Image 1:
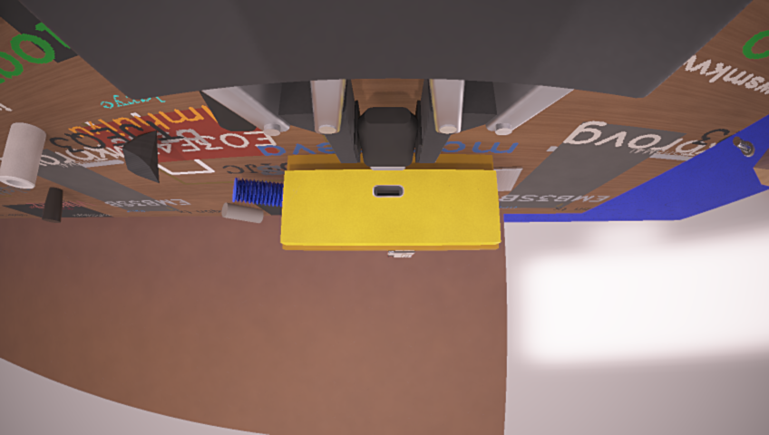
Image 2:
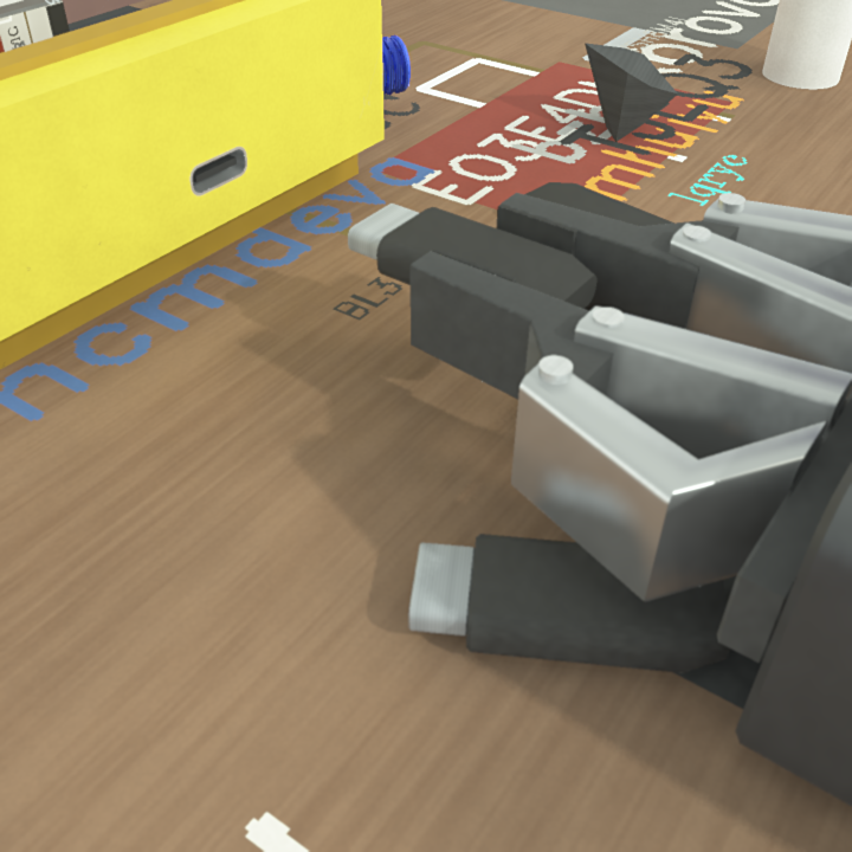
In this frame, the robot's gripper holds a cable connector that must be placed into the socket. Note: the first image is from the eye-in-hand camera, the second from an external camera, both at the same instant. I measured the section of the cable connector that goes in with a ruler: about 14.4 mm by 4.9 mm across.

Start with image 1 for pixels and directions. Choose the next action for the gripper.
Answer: It's lined up and straight, so guide it straight in.
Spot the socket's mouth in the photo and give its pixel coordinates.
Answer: [388, 191]
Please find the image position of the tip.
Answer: [387, 164]
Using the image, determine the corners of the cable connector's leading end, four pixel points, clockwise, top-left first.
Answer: [370, 159], [405, 159], [405, 170], [370, 170]
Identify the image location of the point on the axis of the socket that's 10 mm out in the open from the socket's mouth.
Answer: [388, 185]
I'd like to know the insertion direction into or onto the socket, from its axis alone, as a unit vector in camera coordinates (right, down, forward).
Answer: [0.01, 0.20, 0.98]
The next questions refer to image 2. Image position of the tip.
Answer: [371, 226]
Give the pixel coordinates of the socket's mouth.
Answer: [219, 170]
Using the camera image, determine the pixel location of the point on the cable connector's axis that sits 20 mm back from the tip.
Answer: [458, 258]
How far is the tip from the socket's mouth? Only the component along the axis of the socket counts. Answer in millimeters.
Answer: 40 mm
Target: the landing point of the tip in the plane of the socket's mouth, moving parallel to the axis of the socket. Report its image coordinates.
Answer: [219, 169]
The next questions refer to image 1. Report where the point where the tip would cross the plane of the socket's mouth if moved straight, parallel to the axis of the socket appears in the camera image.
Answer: [388, 191]
